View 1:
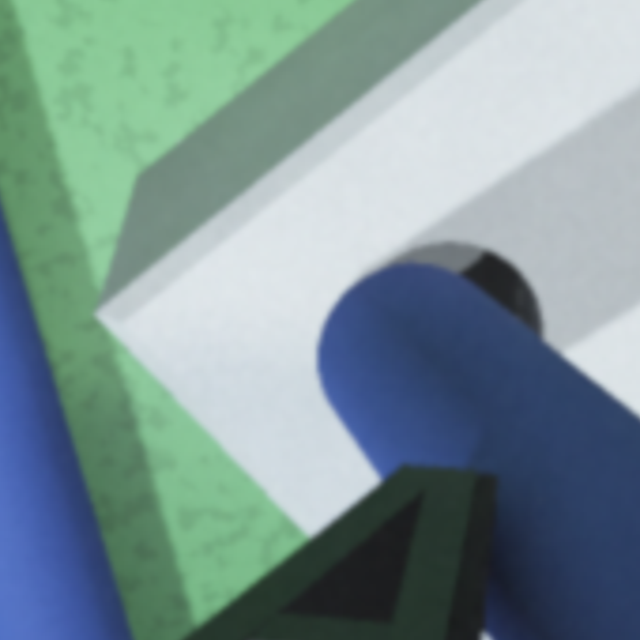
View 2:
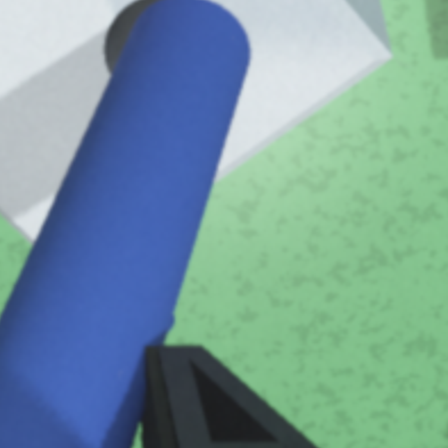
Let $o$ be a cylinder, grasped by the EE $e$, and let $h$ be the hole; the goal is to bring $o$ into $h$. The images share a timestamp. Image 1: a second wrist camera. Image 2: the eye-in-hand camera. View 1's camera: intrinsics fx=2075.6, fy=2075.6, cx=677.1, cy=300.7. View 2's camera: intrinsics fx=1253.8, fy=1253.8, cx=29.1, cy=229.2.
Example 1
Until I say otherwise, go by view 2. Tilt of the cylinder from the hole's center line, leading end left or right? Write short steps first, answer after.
Leading end at (189, 50)
50 mm back along its center line: (93, 301)
If it were straight, that would be at (163, 256)
The difference has a component of 63.4 px left
At about 10.28 px/mm, that's 63.4 / 10.28 = 6.2 mm
Its tail end leans asin(6.2 / 50) = 7° that way, so its leading end points right
Answer: Right

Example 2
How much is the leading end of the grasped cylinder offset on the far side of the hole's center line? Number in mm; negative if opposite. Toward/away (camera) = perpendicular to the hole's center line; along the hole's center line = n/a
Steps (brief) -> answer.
View 2: leading end at (189, 50), hole at (165, 51)
View 1: leading end at (410, 355), hole at (448, 333)
Let g be the gap along the axis, d the offset away from view 2's camera, and s the offset to the right in view 2
s ≈ 3.1 mm
In view 2 it looks -0.6 mm out along the axis: 0.39 g + 0.92 d - 0.02 s = -0.6
In view 1 it looks 1.1 mm out along the axis: 0.33 g - 0.89 d - 0.32 s = 1.1
Solving: g = 2.2 mm, d = -1.5 mm
Answer: -1.5

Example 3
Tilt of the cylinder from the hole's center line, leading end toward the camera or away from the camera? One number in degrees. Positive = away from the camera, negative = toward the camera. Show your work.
If it were straight, the cylinder would be seen about 23° from end-on
It's seen about 32° from end-on
Its tail end leans 32 - 23 = 9° away from the camera, so its leading end points toward the camera
Answer: -9

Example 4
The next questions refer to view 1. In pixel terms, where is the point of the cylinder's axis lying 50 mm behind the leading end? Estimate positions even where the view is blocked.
(567, 522)

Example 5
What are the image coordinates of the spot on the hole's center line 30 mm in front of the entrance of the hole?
(475, 467)

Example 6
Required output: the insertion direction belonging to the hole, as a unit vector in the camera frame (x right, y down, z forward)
[-0.17, -0.30, 0.94]

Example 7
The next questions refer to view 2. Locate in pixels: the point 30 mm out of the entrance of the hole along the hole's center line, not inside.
(147, 157)

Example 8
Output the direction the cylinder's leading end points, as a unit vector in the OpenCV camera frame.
[0.29, -0.61, 0.74]

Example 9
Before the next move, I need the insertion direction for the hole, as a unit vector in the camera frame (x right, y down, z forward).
[0.16, -0.51, 0.84]

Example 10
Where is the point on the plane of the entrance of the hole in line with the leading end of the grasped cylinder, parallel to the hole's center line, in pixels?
(190, 43)

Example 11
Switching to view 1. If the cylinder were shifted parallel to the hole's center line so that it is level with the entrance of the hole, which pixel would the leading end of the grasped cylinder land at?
(409, 346)

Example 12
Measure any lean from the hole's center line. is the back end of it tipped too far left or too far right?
right

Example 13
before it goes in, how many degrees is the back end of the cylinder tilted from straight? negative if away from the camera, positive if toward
+6°
